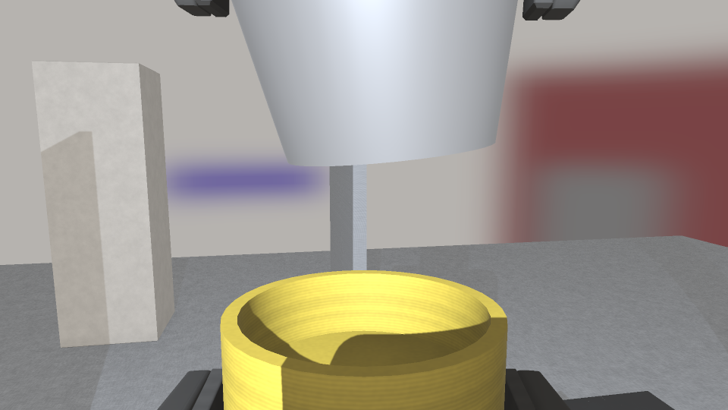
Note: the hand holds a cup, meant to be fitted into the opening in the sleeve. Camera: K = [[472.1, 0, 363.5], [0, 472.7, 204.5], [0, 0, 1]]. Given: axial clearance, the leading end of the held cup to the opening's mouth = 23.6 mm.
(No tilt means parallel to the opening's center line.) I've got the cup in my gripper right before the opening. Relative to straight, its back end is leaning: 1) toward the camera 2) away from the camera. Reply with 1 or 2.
1
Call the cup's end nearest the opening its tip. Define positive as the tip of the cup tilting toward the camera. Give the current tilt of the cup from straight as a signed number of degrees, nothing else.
-4
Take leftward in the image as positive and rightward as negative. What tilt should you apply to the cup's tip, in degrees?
6°
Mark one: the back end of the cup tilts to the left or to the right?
left
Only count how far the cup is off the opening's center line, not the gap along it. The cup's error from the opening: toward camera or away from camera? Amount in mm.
Toward camera, 2 mm.
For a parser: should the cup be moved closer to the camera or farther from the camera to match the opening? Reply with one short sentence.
It should be moved farther from the camera.
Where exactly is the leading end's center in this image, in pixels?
(389, 150)
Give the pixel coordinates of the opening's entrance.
(363, 308)
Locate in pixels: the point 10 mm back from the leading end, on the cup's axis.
(383, 75)
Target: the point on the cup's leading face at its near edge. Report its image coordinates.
(394, 161)
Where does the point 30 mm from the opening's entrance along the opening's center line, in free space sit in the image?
(363, 104)
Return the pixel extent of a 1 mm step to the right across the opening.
6.7
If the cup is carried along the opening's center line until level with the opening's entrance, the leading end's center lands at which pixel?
(388, 313)
